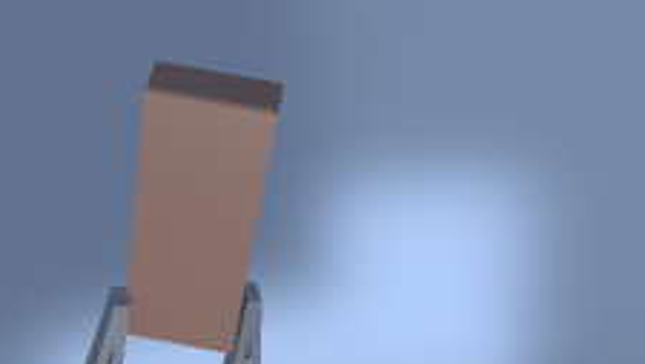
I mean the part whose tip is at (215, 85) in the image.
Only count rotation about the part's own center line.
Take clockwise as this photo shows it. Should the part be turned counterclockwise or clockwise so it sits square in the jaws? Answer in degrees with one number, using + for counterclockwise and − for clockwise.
19

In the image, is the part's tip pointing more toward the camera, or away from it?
Toward
